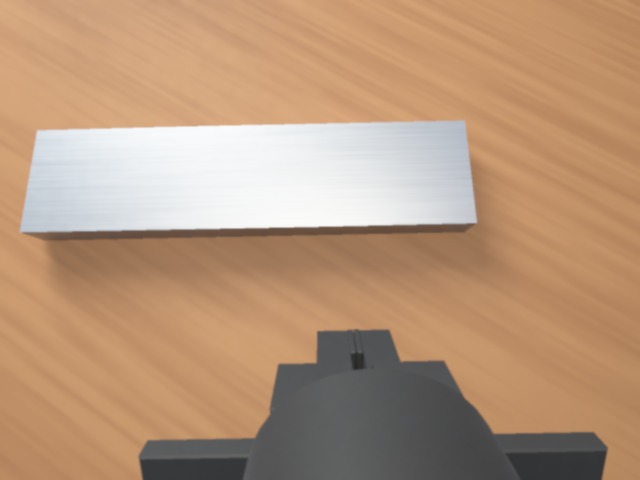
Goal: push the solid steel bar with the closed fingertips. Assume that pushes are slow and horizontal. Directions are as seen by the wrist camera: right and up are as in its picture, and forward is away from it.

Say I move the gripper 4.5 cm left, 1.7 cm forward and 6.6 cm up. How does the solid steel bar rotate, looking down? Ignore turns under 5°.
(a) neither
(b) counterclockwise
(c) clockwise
a
